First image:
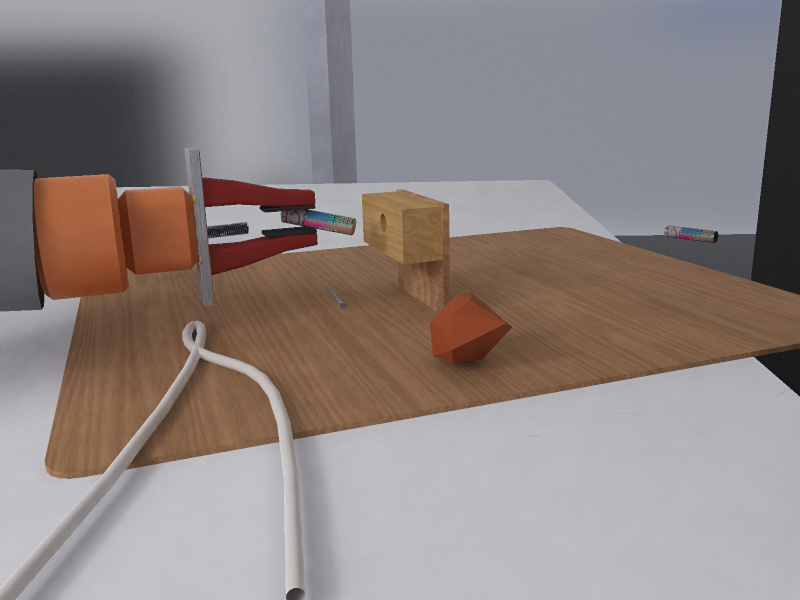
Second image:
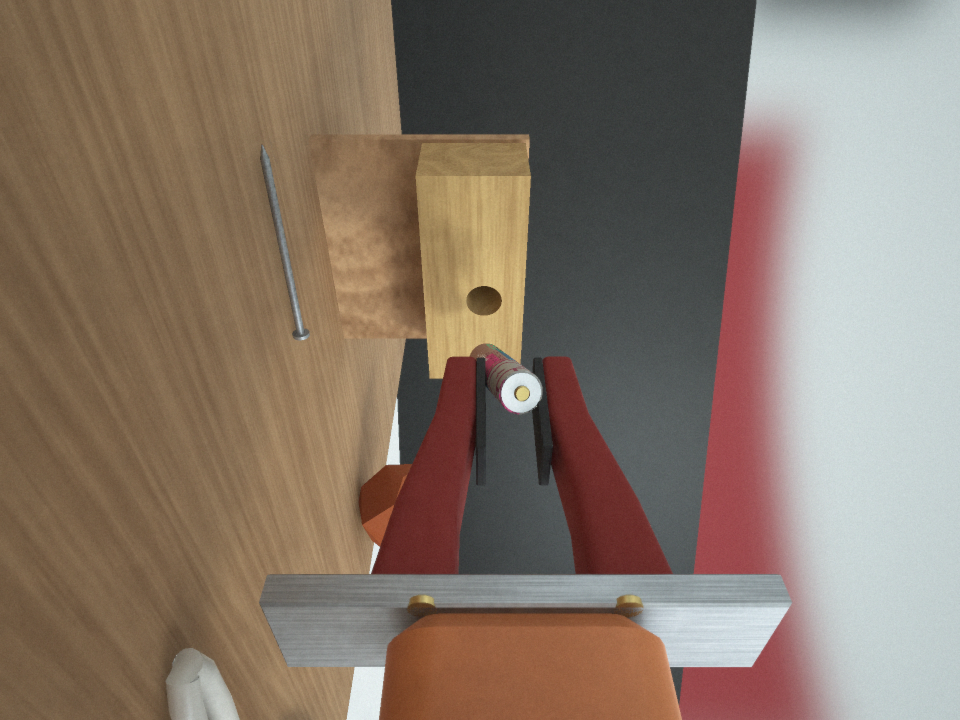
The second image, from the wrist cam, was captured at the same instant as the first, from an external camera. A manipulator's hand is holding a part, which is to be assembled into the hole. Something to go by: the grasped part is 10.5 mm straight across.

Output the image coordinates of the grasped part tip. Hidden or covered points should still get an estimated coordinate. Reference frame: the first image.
[354, 226]

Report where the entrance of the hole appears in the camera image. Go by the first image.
[383, 222]

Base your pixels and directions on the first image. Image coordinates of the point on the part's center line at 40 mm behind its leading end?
[289, 214]

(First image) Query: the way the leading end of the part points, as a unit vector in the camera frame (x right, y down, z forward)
[0.98, 0.19, -0.11]

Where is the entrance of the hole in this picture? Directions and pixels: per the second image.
[483, 301]

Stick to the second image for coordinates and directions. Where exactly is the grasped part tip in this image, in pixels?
[485, 360]

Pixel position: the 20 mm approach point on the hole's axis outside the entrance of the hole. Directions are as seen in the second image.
[484, 339]

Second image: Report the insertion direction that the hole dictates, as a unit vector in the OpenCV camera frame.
[0.00, -0.64, 0.77]

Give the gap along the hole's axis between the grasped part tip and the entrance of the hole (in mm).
20.9 mm

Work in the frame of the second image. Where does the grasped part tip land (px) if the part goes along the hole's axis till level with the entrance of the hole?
[485, 319]

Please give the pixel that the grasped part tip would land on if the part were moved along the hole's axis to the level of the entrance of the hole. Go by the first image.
[387, 224]

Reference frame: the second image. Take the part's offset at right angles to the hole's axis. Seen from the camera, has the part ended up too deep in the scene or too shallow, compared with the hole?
Too deep

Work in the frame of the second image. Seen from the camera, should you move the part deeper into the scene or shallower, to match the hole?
Shallower

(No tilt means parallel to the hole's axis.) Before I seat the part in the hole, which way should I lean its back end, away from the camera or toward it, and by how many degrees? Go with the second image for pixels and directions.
Away from the camera, by 30 degrees.

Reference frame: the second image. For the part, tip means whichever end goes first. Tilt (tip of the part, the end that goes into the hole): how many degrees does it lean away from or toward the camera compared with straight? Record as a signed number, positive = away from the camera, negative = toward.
30°

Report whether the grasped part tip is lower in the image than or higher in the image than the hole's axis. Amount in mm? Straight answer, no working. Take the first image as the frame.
Lower, 0.9 mm
